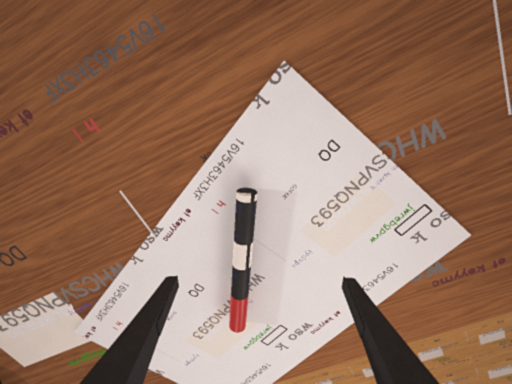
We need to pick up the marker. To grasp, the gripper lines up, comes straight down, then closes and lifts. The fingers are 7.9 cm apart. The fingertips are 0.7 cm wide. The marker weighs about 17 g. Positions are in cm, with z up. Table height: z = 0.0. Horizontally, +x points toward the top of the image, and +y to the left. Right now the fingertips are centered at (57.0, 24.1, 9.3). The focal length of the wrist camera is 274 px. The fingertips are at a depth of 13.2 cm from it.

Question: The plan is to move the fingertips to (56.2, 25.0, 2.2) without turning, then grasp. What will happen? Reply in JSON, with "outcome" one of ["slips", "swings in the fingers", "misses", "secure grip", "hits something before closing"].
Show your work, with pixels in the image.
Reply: Open fingertips: (193, 221) and (301, 222)
Their height above the table: 2.2 cm
Way in: clear.
Between the pads: nothing. They close 0.6 cm short of it.
Answer: {"outcome": "misses"}

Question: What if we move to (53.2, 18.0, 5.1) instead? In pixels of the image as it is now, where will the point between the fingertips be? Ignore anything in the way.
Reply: (350, 282)

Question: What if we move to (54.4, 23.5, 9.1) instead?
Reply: (271, 317)

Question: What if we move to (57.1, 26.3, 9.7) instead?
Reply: (212, 285)
